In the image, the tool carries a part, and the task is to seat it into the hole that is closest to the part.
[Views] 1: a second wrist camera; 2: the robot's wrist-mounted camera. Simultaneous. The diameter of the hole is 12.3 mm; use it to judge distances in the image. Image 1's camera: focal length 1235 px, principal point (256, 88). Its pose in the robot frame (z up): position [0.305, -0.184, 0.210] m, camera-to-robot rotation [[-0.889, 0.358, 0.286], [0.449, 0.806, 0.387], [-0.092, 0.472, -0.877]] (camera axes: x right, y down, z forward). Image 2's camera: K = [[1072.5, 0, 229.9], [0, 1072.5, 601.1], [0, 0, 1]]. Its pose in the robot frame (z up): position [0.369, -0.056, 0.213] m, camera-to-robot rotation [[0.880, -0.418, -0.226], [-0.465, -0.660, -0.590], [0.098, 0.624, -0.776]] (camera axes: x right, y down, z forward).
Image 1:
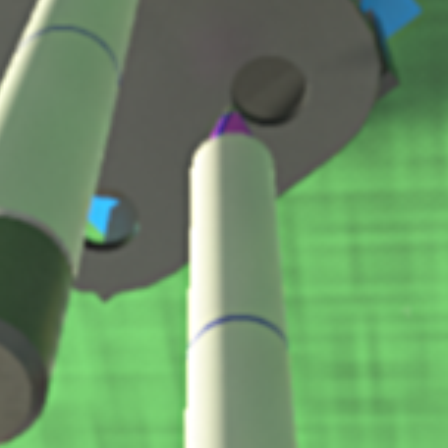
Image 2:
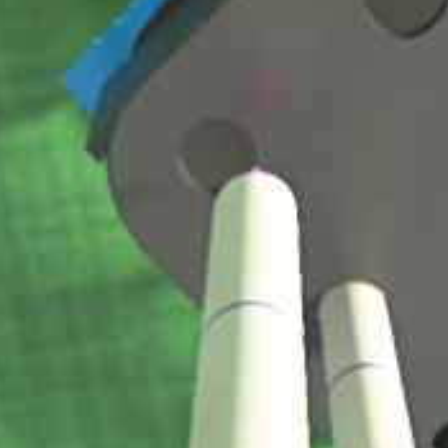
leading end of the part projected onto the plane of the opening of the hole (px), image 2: (255, 156)
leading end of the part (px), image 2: (255, 170)
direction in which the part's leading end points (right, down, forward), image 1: [-0.03, -0.46, 0.89]
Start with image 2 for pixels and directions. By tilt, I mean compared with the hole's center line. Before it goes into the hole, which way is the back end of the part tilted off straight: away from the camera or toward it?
The back end is tilted 4° toward the camera.
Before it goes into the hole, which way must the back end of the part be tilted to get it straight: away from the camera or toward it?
The back end must be tilted 4° away from the camera.
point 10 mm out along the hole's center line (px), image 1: (271, 118)
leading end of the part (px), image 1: (231, 108)
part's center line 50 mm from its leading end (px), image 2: (251, 316)
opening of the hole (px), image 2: (217, 158)
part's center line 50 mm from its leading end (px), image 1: (237, 309)
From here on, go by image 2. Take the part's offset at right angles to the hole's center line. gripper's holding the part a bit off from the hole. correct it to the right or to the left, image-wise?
to the left
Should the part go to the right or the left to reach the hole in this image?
The left
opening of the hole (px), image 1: (269, 91)
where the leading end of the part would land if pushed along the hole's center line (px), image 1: (231, 93)
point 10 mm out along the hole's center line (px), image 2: (216, 184)
